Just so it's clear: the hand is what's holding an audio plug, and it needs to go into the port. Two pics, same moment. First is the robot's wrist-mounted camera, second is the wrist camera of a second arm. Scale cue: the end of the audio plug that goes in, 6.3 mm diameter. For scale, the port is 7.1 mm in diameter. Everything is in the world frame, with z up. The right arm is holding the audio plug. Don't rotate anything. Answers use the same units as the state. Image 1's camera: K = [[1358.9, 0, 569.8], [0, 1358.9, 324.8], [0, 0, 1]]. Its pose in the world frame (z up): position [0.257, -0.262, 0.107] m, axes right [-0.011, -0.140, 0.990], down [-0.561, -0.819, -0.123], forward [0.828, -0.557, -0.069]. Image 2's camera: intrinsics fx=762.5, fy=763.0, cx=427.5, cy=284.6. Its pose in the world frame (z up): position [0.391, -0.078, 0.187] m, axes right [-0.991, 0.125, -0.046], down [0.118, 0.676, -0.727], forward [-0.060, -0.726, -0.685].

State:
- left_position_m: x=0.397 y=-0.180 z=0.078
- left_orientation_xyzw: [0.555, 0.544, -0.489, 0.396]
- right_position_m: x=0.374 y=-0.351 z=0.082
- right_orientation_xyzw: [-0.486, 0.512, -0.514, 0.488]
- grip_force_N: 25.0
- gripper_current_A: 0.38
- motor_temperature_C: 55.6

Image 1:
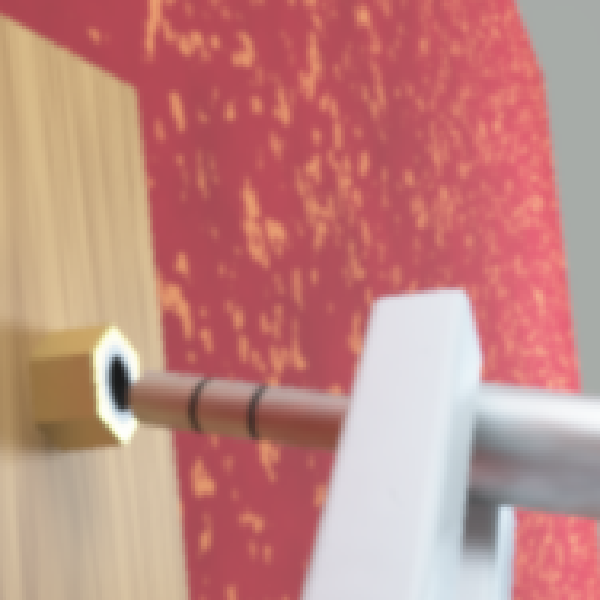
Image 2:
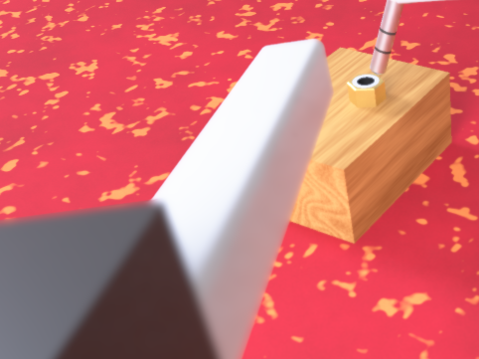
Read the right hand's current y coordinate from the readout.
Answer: -0.351 m

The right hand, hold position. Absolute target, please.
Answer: x=0.374 y=-0.351 z=0.082

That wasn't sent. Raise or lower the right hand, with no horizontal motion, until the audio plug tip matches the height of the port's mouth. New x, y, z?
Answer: x=0.374 y=-0.351 z=0.078
